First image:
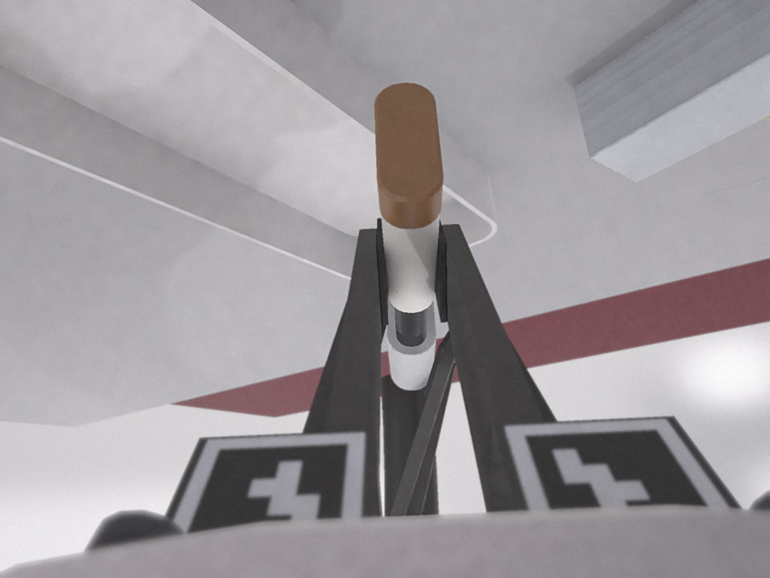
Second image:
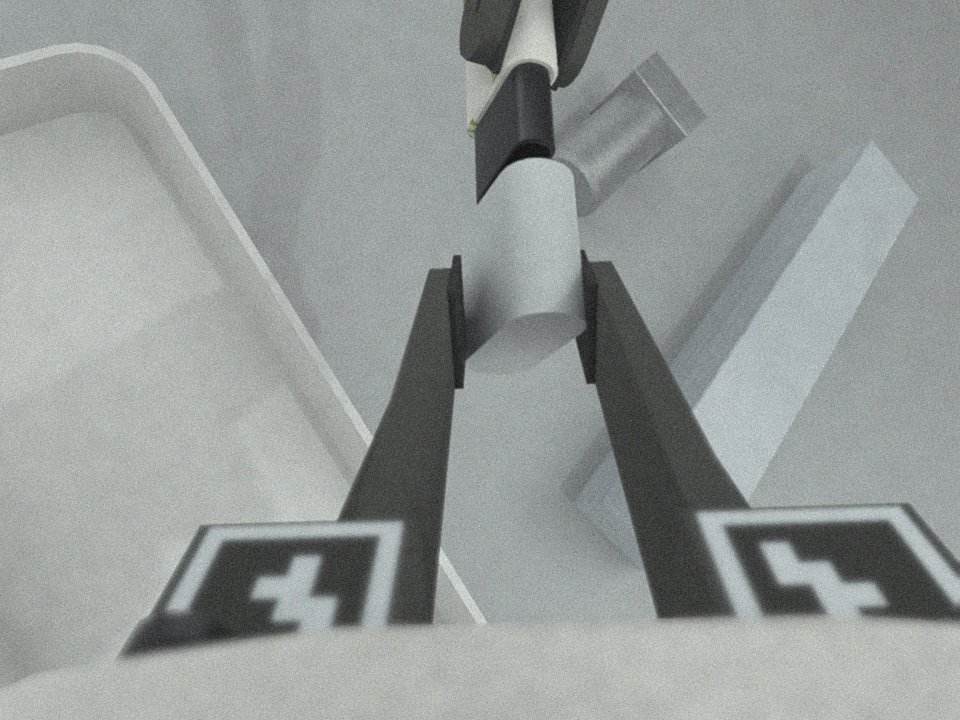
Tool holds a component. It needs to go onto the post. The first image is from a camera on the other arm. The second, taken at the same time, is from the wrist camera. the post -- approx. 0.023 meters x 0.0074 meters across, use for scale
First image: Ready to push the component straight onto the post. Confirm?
Yes. It's lined up and straight, so guide it straight on.

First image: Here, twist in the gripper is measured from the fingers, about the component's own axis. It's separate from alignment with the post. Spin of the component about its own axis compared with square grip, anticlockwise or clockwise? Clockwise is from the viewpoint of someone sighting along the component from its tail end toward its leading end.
clockwise
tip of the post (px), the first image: (409, 295)
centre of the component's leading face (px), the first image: (409, 305)
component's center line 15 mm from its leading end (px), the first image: (410, 329)
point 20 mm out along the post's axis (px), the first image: (410, 328)
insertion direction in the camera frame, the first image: [-0.05, -0.48, -0.88]
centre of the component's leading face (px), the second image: (514, 205)
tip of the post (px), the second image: (513, 177)
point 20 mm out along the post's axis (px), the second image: (518, 277)
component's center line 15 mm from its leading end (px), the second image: (518, 281)
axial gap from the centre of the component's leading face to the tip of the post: 0.006 m
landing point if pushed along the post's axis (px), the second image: (513, 177)
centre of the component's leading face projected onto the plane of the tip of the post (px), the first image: (409, 295)
